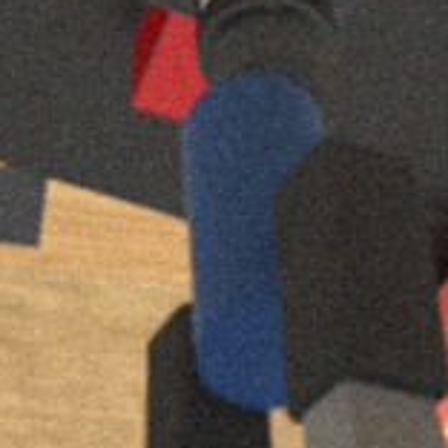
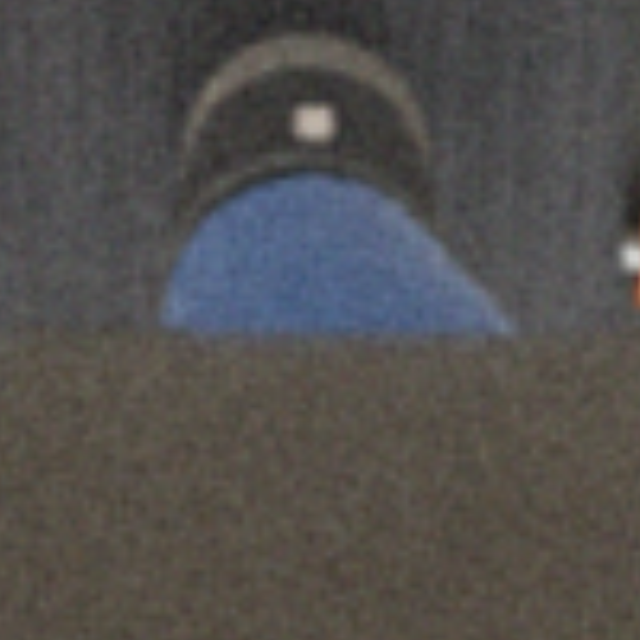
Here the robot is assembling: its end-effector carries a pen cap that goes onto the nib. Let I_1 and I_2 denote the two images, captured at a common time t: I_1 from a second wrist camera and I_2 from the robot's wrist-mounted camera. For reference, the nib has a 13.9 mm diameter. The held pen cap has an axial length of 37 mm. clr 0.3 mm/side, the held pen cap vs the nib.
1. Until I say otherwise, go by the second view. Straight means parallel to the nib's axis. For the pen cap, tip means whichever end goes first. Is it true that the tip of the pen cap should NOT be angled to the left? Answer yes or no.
yes
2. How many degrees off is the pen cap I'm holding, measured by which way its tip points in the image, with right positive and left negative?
-9°
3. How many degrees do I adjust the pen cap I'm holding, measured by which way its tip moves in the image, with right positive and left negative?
9°
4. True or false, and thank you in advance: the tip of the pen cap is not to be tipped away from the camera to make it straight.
True
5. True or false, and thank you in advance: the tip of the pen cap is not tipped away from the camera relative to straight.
False
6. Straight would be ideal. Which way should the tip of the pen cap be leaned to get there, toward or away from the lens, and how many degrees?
Toward the lens, 3°
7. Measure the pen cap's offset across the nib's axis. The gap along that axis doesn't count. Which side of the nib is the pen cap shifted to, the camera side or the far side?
The camera side, 3 mm.
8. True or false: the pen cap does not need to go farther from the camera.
False
